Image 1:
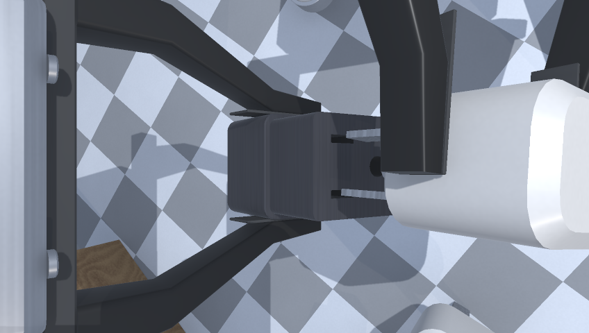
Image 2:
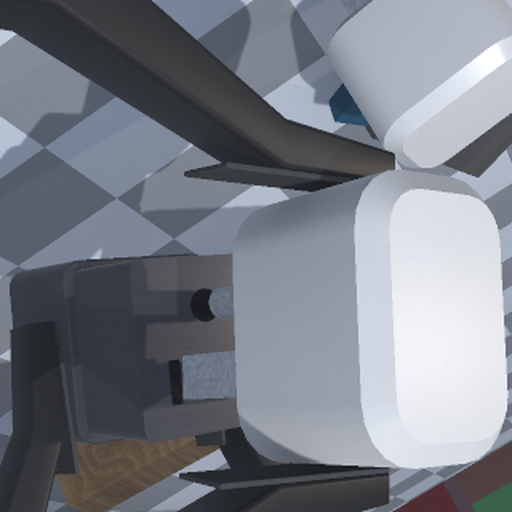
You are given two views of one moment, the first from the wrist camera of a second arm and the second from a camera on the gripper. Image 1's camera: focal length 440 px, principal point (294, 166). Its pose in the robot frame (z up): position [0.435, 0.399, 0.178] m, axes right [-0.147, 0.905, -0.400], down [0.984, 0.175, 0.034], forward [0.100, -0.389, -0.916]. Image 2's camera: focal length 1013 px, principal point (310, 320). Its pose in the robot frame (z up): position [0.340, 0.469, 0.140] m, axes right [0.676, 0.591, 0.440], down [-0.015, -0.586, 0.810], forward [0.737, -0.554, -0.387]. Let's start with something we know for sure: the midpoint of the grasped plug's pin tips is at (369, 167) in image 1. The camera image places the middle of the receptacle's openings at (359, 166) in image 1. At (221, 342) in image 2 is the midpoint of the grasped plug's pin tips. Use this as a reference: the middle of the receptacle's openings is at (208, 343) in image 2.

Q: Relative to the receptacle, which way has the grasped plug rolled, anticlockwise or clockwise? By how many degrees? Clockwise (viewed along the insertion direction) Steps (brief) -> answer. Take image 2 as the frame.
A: Across its leading end, its midline runs from (220, 288) to (223, 397)
Matched to the receptacle, that would run from (215, 288) to (228, 397)
So it's rolled about 6° clockwise
So: clockwise, 6°

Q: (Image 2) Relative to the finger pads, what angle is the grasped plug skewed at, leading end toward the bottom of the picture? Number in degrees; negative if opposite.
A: 5

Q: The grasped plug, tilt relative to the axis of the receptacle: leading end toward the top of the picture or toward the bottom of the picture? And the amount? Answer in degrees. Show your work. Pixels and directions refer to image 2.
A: Leading end at (221, 342)
30 mm back along its center line: (352, 327)
If it were straight, that would be at (351, 338)
The difference has a component of 10.7 px toward the top of the picture
At about 7.91 px/mm, that's 10.7 / 7.91 = 1.4 mm
Its rear end leans asin(1.4 / 30) = 3° that way, so its leading end points toward the bottom of the picture
So: down, 3°
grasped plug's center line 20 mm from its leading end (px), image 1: (443, 168)
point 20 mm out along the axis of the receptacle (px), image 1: (426, 166)
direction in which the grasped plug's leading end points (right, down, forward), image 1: [-0.58, -0.01, 0.81]
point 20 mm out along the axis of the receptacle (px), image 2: (287, 341)
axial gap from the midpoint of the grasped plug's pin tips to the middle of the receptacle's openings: 3.3 mm
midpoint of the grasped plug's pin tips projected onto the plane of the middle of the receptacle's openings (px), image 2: (209, 343)
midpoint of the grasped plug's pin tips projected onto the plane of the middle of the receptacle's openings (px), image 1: (359, 167)

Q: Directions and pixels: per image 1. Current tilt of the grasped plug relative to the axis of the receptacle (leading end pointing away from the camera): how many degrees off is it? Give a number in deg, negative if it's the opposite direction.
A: -3

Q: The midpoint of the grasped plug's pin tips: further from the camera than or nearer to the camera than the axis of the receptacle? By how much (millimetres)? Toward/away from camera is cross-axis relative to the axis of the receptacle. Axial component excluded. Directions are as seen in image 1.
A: further, 0.1 mm

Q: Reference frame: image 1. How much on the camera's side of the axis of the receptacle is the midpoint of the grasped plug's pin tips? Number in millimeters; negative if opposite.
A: -0.1
